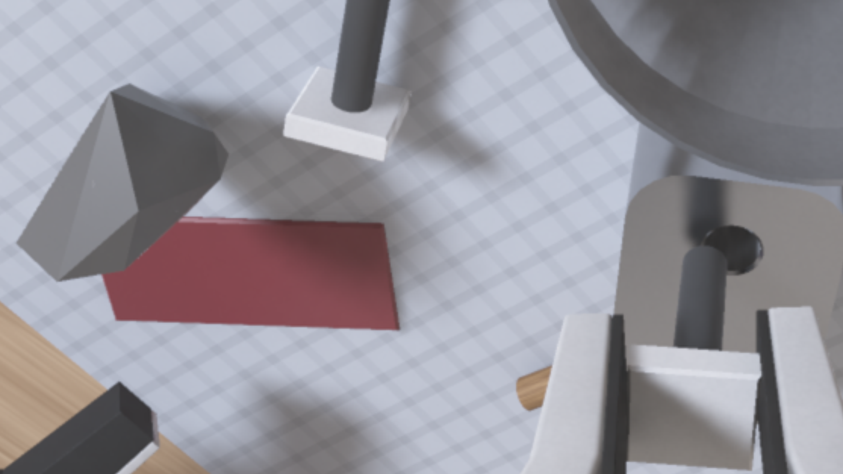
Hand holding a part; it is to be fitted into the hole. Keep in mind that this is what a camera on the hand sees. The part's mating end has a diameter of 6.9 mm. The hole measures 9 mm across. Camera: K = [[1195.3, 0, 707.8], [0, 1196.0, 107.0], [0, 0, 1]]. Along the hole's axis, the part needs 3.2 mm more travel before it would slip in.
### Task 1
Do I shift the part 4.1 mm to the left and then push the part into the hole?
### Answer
No. That move goes the wrong way. Shift the part 4.1 mm to the right. Then push it straight in.

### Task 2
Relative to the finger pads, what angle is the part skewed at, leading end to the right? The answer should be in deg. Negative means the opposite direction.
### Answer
5

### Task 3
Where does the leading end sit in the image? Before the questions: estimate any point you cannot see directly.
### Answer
[705, 261]

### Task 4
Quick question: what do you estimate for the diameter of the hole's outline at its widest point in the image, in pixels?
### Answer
57 px

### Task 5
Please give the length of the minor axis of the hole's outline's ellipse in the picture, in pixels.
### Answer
45 px

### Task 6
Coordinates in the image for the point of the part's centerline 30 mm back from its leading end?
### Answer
[693, 399]

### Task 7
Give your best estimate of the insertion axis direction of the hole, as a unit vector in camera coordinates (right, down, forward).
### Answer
[0.03, -0.52, 0.85]

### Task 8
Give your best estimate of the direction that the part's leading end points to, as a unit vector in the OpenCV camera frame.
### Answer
[0.05, -0.50, 0.86]

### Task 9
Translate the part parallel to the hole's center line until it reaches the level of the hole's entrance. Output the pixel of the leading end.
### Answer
[705, 248]

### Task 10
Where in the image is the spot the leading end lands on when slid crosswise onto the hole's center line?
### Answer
[731, 263]
